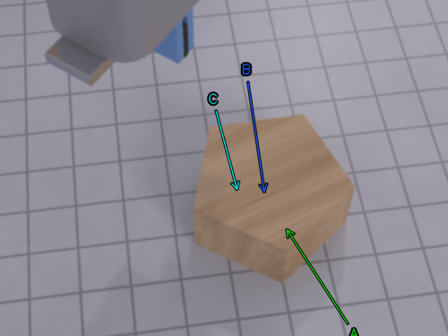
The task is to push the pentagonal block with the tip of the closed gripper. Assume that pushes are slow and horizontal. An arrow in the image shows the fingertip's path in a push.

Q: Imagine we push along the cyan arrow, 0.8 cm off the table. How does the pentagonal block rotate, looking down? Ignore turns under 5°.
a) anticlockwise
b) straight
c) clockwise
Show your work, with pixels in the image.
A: The push goes from (216, 110) to (237, 189).
In the image, it goes mostly down.
The center of mass is at (267, 193). Projected to the push's height, it's at (267, 203).
The push's line passes left of the center of mass.
Pushing down, left of the center of mass, turns it counterclockwise.
Answer: a
